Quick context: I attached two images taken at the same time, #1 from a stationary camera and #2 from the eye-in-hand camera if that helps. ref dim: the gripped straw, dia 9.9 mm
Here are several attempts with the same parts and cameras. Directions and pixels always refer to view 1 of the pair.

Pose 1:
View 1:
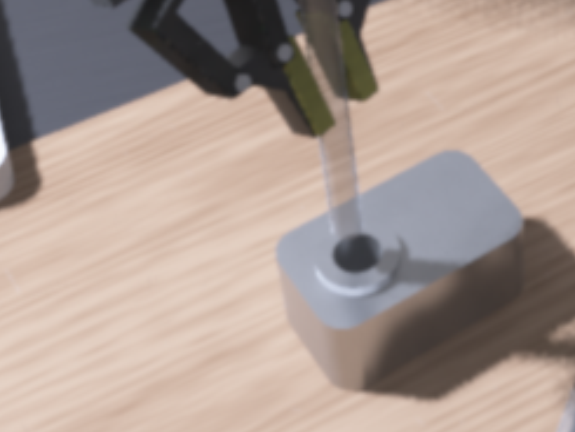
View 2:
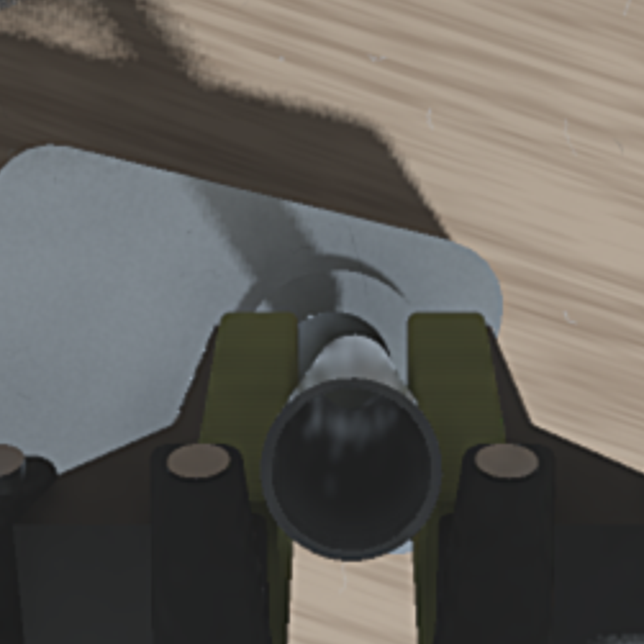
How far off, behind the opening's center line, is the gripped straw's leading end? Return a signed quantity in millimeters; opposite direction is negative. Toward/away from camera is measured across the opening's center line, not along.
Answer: -1.5
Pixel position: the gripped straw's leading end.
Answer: (347, 226)

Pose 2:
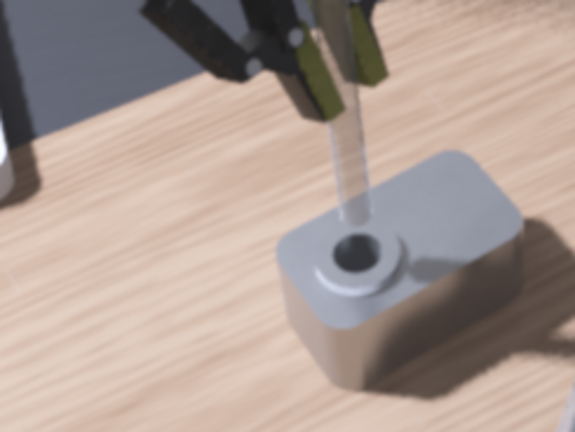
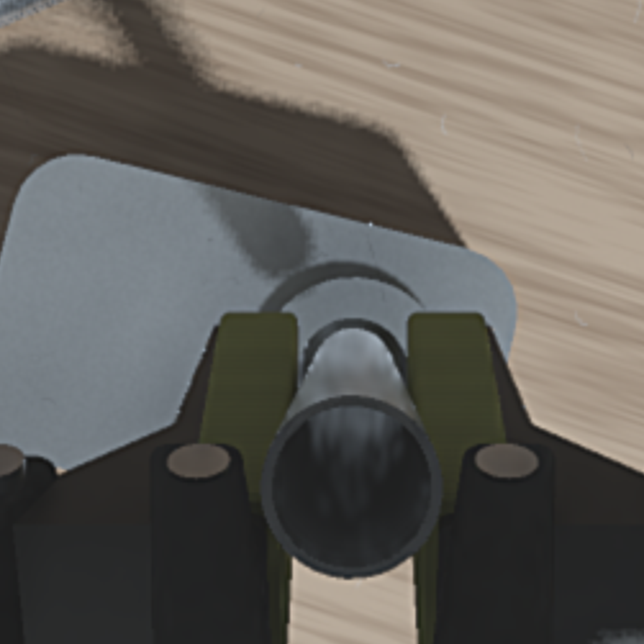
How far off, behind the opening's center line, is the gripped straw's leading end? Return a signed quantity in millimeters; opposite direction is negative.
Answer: -1.6
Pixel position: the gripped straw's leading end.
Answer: (356, 213)

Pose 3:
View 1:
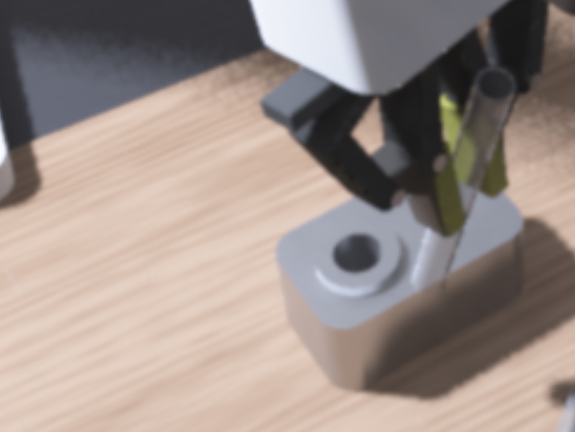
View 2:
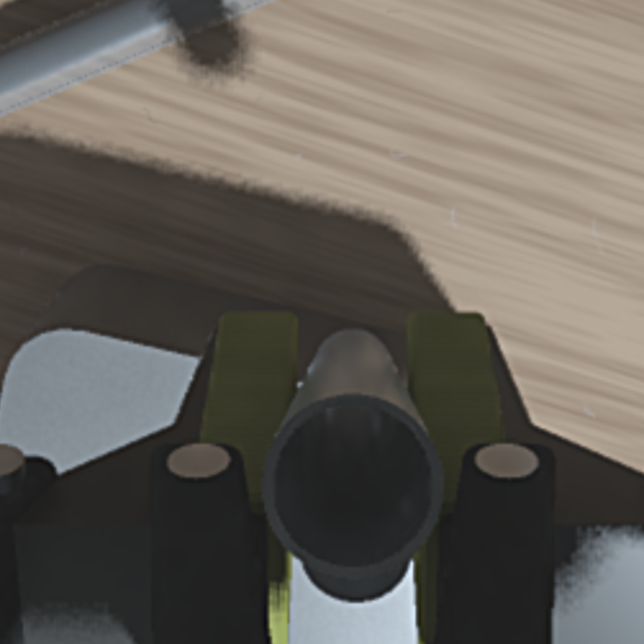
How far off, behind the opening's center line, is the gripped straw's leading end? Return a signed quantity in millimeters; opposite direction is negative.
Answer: -23.8
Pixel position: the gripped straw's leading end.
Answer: (428, 280)

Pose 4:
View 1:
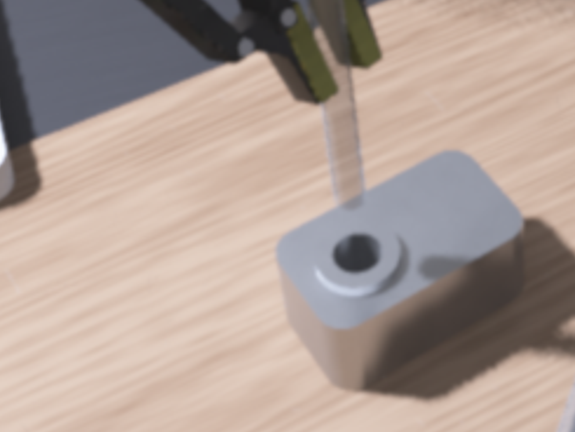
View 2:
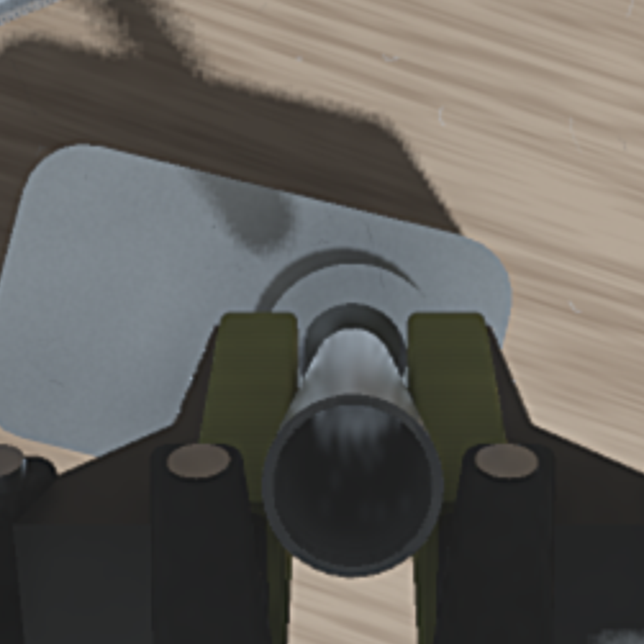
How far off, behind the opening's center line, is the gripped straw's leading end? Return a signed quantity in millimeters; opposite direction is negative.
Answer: 0.0
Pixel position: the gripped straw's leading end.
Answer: (350, 197)

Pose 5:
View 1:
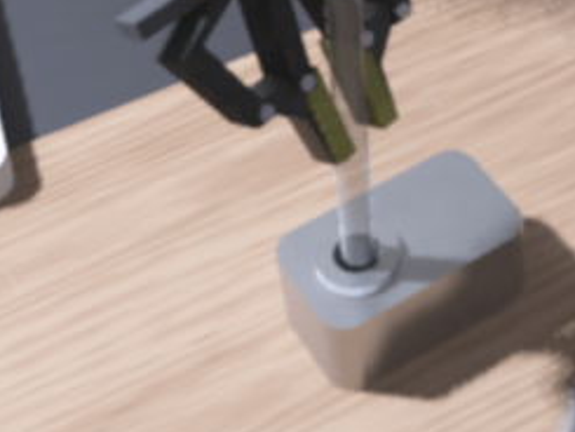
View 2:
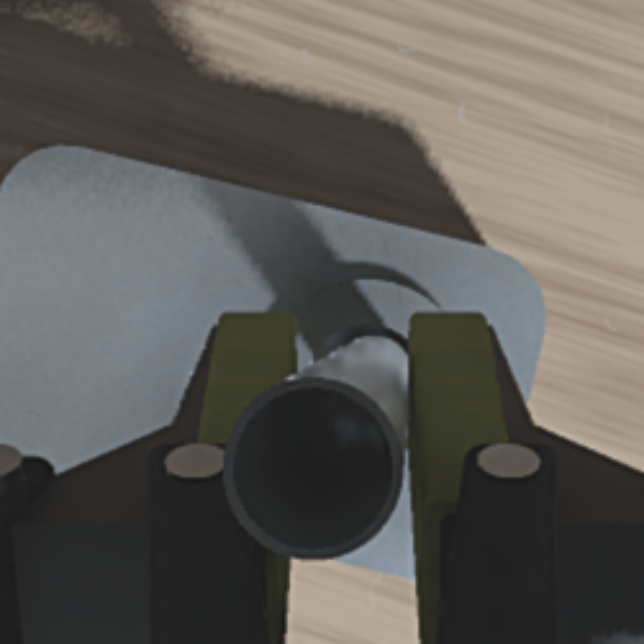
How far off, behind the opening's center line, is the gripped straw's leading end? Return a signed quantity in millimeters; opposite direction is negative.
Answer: -1.6
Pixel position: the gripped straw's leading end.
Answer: (358, 253)

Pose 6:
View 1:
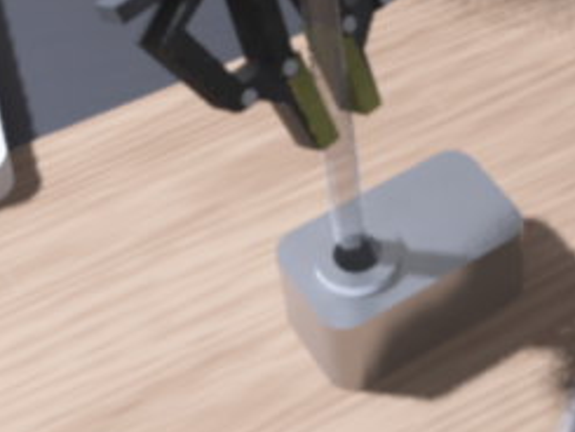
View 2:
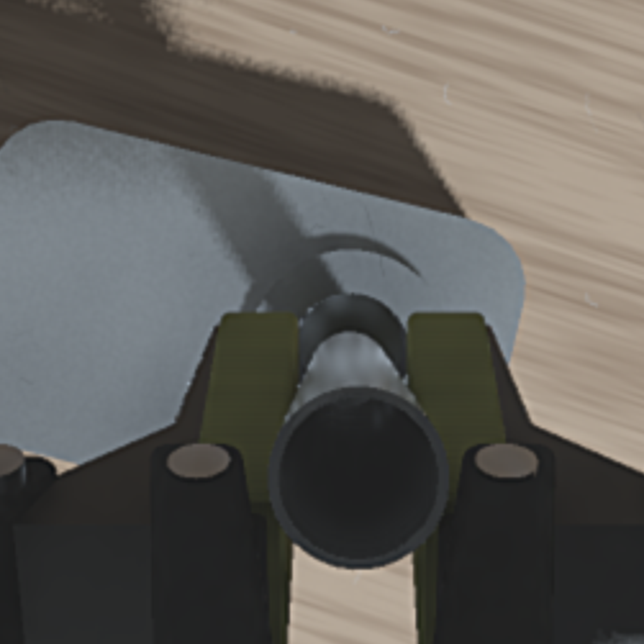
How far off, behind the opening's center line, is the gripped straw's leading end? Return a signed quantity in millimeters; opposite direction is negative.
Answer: +1.6
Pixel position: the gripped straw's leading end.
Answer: (351, 235)
